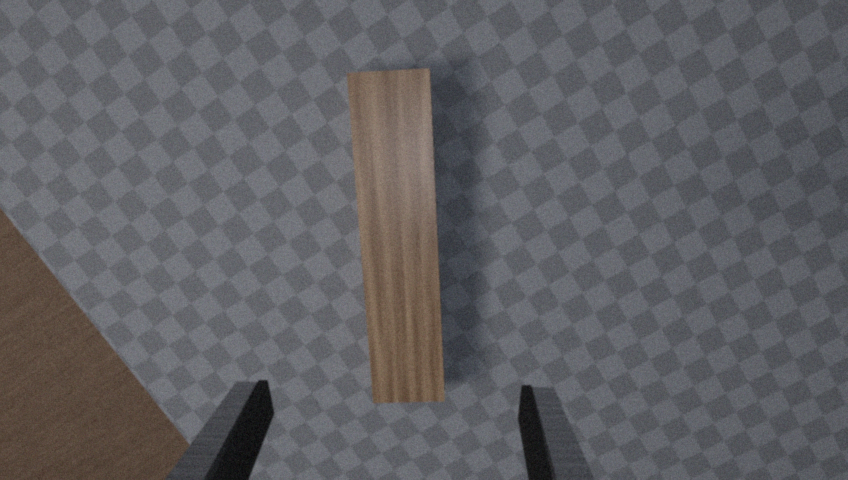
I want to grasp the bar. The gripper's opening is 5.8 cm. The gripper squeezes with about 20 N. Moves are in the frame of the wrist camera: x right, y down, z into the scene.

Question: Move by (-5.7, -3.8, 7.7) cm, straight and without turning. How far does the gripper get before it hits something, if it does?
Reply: All the way
